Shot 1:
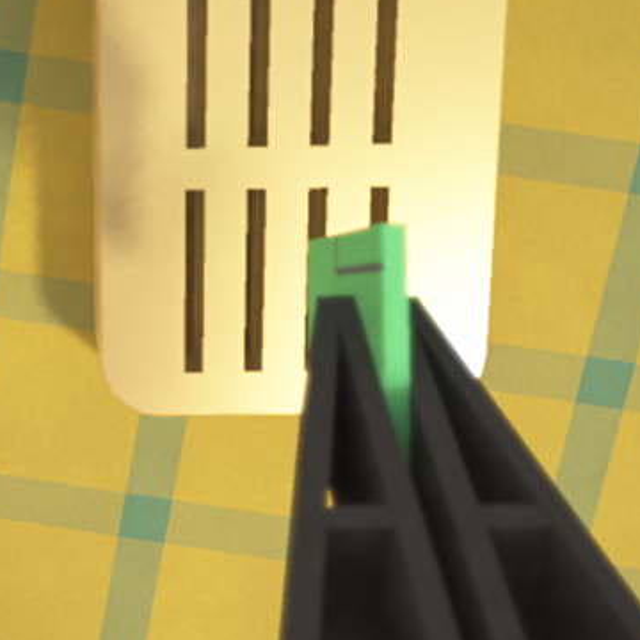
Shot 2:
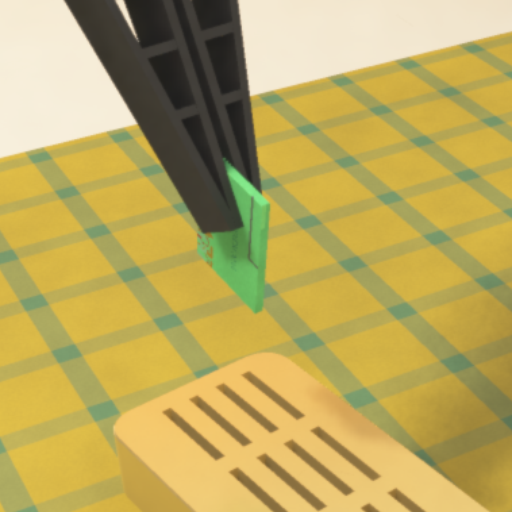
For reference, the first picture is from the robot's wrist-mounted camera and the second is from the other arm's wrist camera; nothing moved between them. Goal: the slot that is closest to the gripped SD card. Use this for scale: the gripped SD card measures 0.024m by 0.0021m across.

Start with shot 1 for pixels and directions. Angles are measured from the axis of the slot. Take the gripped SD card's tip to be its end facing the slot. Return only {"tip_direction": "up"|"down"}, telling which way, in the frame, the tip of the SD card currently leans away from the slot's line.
{"tip_direction": "down"}

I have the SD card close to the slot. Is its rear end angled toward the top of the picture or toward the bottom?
Top

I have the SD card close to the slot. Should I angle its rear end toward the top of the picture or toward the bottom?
Bottom

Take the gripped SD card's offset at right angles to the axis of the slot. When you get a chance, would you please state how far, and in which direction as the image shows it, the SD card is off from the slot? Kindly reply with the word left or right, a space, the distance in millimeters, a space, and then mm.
right 1 mm
